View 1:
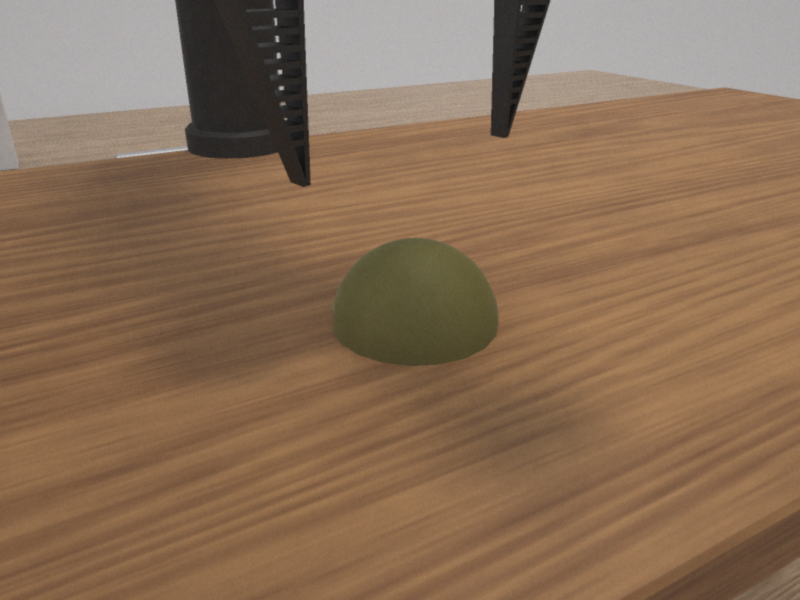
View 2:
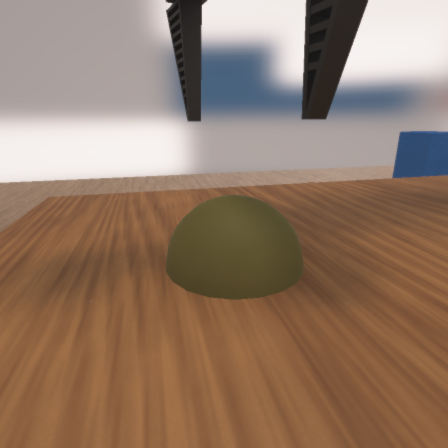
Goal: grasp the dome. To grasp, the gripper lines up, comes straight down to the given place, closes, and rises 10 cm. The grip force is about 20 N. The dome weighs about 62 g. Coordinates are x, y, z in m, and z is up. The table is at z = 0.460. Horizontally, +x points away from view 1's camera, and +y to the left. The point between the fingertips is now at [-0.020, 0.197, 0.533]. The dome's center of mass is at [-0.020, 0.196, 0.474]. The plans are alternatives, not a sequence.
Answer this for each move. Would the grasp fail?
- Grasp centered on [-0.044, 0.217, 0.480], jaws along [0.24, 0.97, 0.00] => Yes
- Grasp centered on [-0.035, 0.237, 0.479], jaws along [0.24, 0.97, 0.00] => Yes
